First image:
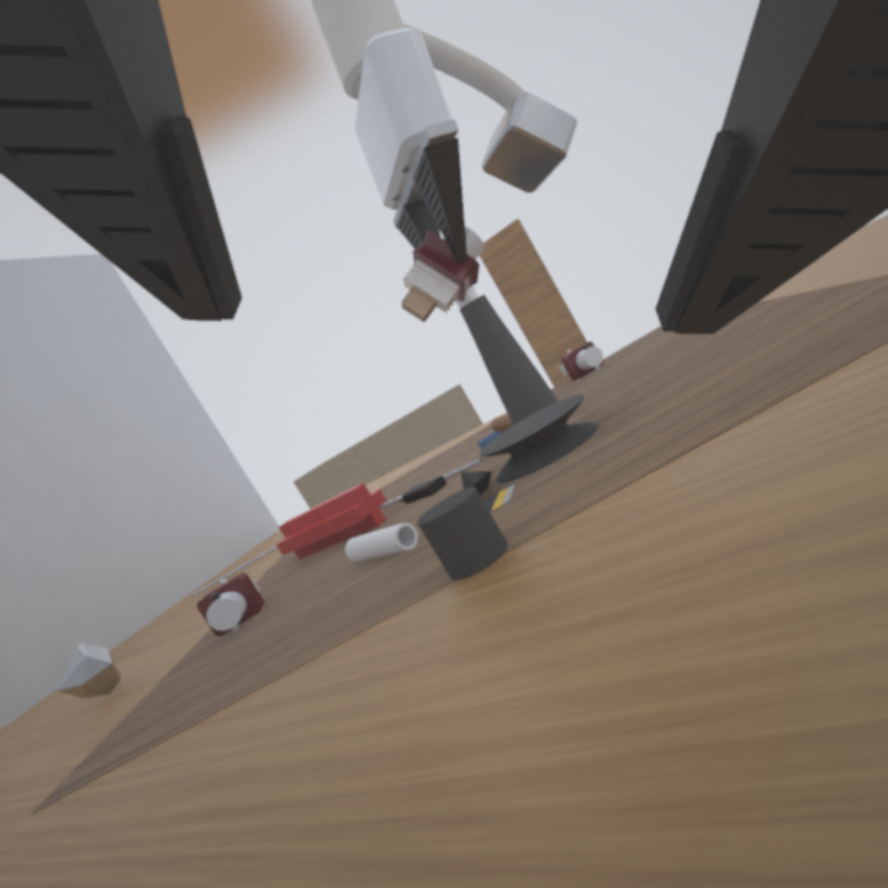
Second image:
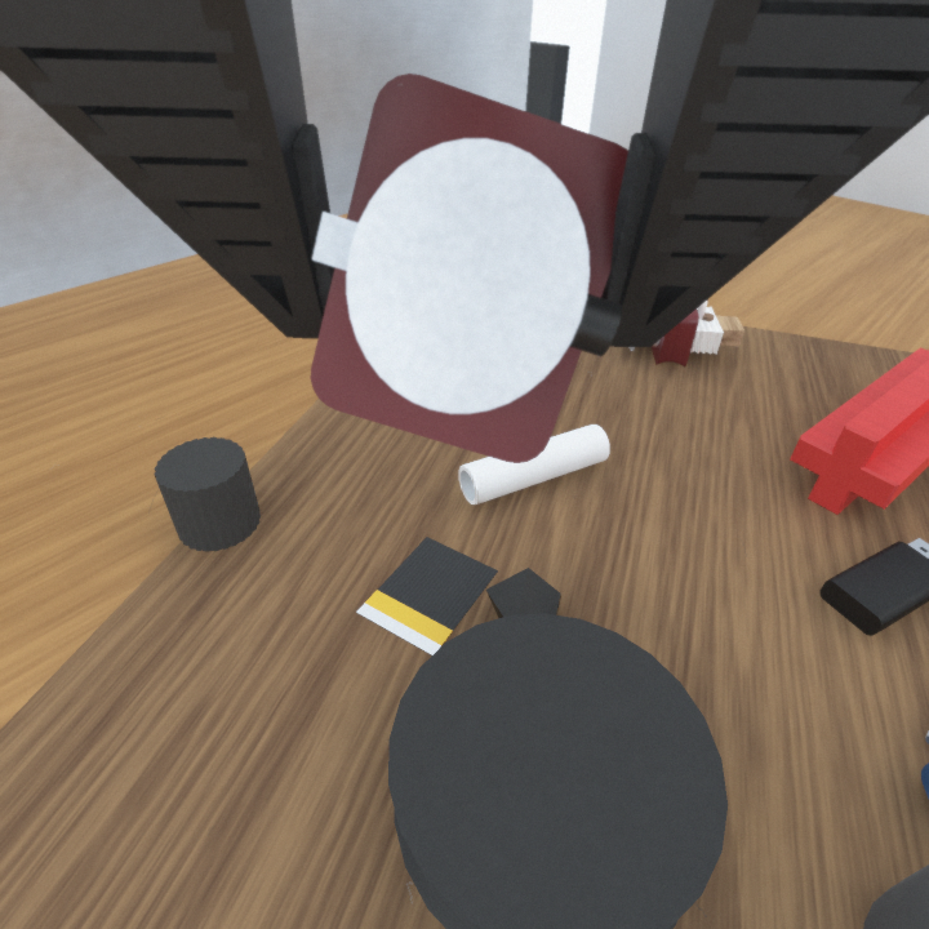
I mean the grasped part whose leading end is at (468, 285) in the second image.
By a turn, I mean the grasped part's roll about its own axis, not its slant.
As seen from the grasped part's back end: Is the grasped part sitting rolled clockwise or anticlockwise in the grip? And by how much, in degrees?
16° clockwise

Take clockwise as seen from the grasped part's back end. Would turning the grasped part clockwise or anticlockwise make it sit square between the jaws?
anticlockwise

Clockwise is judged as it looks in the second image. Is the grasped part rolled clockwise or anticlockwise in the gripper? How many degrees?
16° clockwise

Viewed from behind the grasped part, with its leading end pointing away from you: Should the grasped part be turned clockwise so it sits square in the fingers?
no
